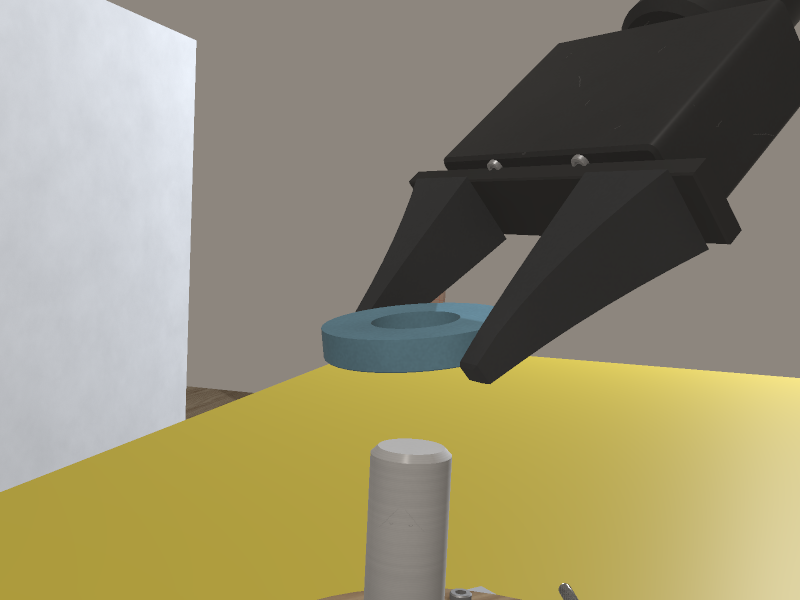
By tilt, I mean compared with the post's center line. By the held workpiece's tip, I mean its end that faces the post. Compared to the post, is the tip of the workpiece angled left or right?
Right.
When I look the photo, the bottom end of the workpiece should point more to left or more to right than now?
left
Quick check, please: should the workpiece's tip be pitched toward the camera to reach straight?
Yes
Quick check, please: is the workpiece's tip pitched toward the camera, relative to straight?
No
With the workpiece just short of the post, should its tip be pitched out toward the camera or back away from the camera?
Out toward the camera
